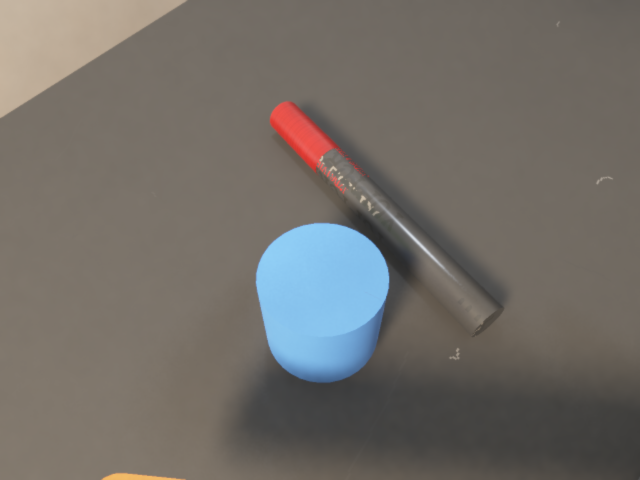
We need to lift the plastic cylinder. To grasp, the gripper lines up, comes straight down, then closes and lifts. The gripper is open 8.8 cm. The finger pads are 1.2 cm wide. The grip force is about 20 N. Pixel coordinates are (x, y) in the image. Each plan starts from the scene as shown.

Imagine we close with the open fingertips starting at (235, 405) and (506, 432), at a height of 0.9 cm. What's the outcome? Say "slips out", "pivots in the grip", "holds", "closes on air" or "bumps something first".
closes on air

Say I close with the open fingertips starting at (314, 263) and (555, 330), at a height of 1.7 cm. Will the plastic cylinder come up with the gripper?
No

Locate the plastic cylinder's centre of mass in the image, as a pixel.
(322, 304)

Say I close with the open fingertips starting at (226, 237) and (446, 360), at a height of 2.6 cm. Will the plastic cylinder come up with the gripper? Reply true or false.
true

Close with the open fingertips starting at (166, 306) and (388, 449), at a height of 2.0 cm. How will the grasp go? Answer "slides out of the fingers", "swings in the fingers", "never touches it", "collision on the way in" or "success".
never touches it

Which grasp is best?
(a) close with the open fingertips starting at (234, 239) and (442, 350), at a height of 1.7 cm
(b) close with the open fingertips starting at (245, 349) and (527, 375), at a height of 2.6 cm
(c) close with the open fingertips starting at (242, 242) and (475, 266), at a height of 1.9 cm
(a)
